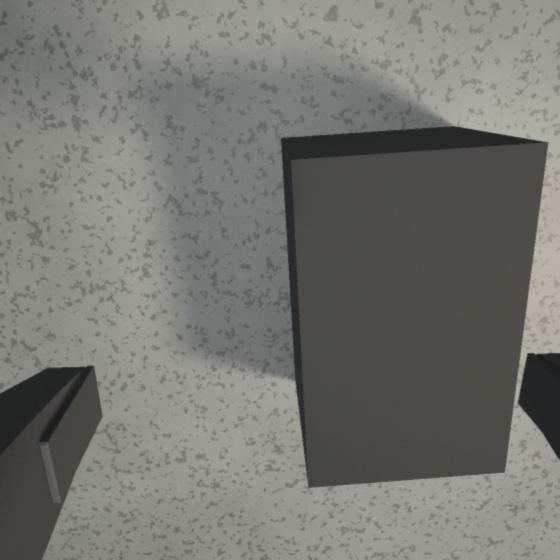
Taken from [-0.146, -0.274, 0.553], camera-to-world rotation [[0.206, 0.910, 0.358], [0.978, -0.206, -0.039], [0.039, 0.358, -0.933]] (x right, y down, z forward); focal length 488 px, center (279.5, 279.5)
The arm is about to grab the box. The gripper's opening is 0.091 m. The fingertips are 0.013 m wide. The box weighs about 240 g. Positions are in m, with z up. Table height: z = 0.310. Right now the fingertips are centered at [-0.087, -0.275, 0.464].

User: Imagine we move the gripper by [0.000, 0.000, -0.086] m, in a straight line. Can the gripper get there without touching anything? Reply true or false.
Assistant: false
